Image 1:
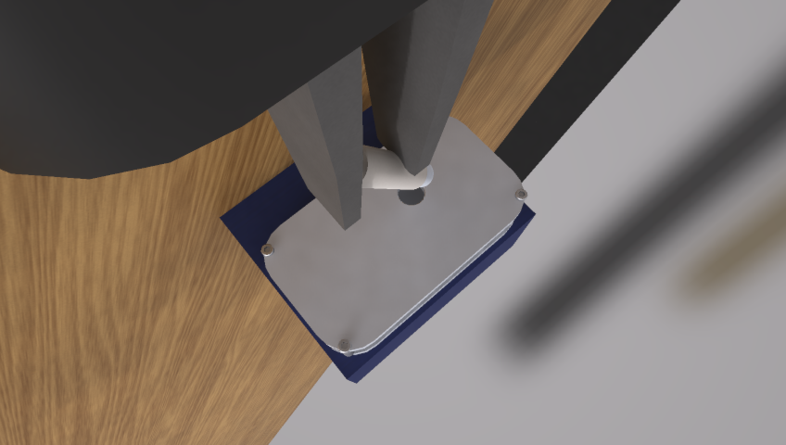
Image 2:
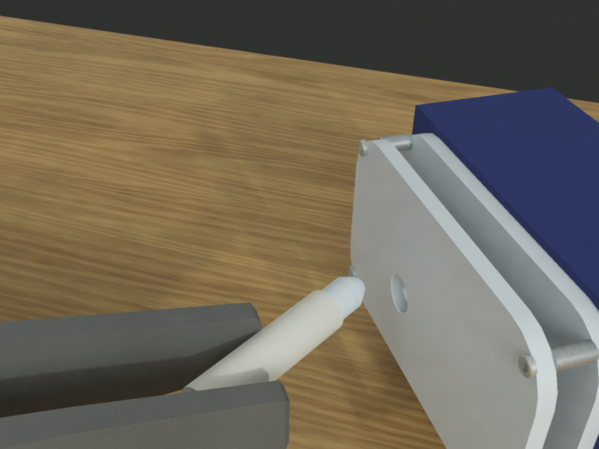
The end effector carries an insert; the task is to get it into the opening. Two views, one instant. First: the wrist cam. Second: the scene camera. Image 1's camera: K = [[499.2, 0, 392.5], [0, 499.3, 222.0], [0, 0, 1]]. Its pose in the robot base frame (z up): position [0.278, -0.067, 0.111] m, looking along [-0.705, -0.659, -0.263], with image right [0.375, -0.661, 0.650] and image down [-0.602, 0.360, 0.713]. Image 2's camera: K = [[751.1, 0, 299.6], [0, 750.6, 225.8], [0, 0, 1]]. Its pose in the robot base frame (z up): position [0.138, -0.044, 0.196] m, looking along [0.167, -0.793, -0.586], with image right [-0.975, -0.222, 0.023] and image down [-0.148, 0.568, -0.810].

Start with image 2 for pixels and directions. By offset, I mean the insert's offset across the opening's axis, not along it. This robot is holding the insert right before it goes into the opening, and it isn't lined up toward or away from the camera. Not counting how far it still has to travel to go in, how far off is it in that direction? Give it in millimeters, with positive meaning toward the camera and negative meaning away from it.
-3.4 mm
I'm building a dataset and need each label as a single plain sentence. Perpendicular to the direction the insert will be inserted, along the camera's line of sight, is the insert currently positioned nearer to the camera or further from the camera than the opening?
It is positioned further from the camera.
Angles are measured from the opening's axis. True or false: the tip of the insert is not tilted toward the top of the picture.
False
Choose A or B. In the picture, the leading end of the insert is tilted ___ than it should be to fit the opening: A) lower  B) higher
B
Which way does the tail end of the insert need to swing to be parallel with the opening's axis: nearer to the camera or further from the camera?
Further
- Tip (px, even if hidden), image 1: [424, 174]
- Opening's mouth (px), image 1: [411, 192]
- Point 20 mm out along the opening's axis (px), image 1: [412, 171]
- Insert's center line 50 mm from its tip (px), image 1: [368, 167]
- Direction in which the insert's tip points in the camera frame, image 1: [0.40, -0.05, 0.91]
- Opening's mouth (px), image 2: [399, 294]
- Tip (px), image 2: [357, 285]
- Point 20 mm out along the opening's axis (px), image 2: [334, 306]
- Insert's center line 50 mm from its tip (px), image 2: [236, 379]
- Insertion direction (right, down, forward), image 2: [0.95, -0.16, 0.26]
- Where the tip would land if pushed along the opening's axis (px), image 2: [391, 278]
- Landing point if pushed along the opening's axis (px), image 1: [423, 185]
